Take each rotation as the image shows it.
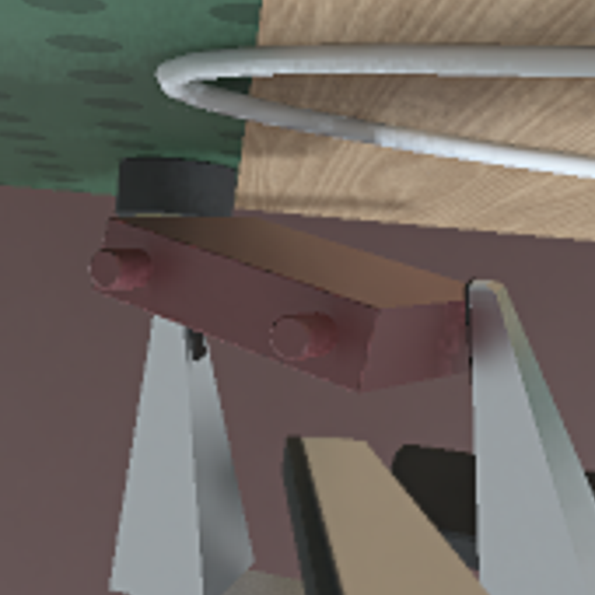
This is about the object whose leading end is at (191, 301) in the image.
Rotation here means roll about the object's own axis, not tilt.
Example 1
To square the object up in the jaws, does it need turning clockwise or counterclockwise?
counterclockwise
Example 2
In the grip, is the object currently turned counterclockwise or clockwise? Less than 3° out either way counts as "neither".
clockwise
